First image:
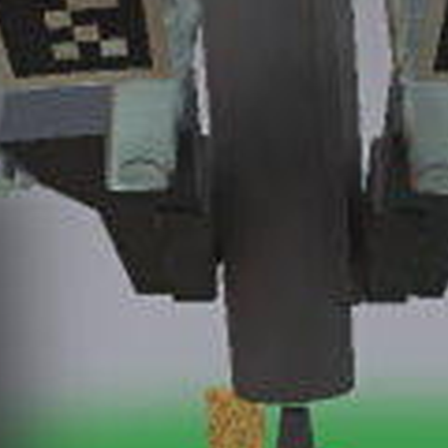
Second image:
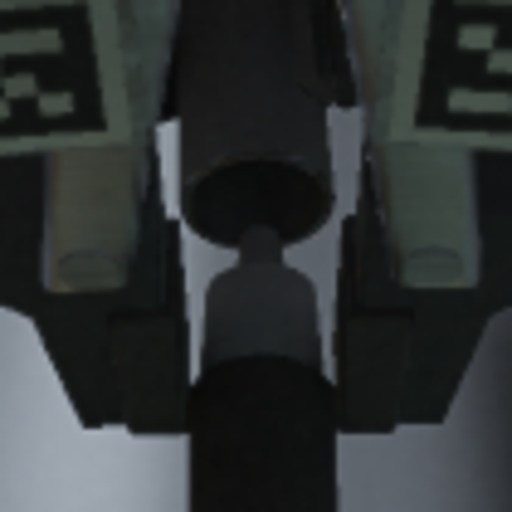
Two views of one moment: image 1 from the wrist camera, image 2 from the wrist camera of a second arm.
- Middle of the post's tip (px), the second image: (260, 236)
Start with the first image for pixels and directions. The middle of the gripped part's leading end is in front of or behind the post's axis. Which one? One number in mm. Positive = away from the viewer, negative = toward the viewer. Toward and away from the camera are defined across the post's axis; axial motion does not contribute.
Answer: -1.9
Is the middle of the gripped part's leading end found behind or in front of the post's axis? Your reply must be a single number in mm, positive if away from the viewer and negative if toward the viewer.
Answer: -1.9
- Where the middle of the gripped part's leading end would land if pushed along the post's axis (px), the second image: (257, 225)
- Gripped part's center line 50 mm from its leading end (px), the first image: (266, 7)
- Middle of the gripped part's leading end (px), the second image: (257, 204)
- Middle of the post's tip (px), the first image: (294, 408)
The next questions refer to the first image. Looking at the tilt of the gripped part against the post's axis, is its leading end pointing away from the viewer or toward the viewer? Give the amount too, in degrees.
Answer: Toward, 2°
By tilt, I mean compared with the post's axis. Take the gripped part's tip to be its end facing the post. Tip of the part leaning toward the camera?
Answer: Yes
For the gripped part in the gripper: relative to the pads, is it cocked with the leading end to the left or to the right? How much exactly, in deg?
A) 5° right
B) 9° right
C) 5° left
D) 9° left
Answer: A
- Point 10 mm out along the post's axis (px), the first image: (293, 335)
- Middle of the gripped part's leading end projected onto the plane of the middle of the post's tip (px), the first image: (294, 412)
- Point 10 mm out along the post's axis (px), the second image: (259, 169)
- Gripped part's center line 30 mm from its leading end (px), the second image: (246, 32)
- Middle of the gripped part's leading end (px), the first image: (294, 390)
